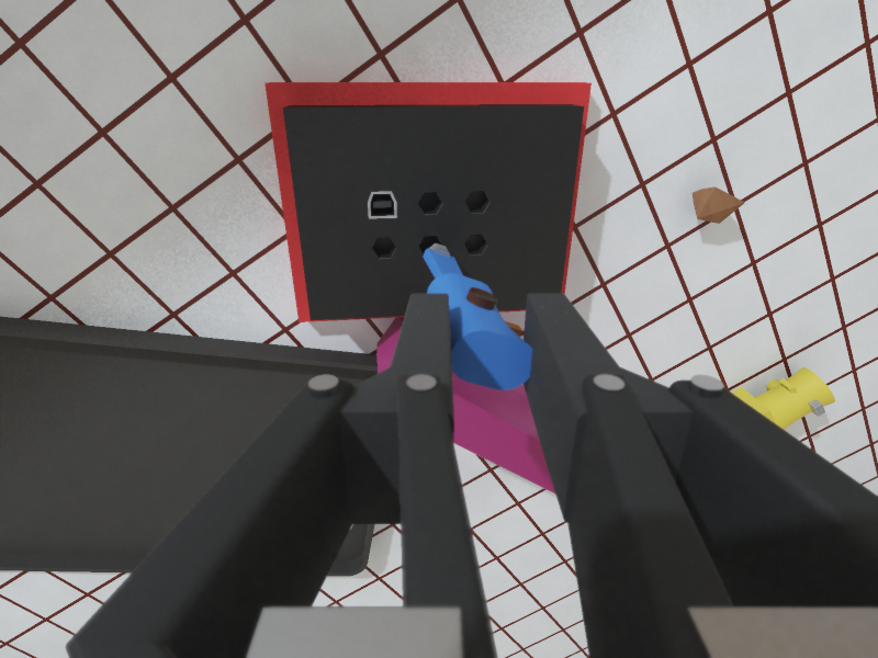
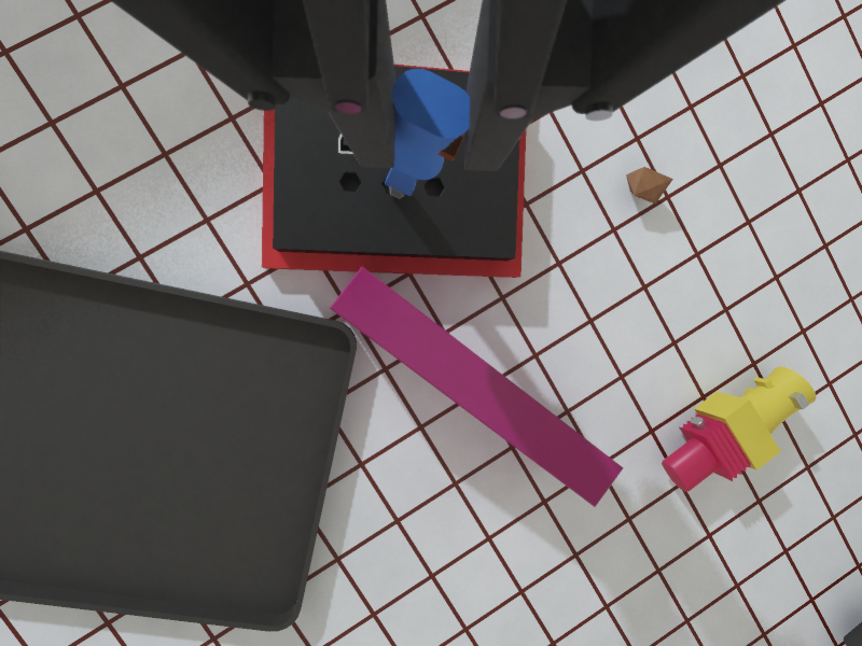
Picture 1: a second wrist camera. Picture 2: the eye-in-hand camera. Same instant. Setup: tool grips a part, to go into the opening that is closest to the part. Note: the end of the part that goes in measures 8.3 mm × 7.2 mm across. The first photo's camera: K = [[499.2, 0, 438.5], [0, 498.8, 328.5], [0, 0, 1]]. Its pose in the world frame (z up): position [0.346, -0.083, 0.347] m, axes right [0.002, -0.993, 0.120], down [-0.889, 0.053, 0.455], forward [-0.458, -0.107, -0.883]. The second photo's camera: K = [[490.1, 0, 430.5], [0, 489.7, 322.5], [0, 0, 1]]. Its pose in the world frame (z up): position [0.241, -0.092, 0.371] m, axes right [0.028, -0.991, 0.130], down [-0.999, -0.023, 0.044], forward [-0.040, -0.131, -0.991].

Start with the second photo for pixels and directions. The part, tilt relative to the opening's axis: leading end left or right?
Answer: Left

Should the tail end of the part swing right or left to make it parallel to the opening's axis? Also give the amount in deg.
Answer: 2° left

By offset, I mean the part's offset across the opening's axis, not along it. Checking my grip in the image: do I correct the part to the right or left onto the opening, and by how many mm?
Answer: Left, 1.9 mm

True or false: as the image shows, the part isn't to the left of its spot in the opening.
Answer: True

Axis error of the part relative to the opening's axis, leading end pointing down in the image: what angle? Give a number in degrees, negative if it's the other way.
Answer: 1

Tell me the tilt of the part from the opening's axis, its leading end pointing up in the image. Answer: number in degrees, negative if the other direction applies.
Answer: -1

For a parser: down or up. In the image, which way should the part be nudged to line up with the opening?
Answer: up

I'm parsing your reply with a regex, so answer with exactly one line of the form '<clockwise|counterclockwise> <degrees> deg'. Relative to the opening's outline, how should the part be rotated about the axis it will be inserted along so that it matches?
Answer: counterclockwise 22 deg

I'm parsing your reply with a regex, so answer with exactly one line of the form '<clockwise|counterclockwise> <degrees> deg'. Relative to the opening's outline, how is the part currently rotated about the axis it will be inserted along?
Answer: clockwise 22 deg
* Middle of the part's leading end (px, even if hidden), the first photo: (436, 252)
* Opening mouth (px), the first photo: (430, 246)
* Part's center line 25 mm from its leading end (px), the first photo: (447, 274)
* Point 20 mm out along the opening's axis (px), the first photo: (437, 265)
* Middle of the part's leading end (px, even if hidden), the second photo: (397, 189)
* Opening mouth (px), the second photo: (392, 184)
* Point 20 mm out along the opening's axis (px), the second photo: (395, 171)
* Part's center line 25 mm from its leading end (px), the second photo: (404, 172)
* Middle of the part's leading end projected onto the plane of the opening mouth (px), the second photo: (397, 190)
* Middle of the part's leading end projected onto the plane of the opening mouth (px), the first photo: (436, 252)
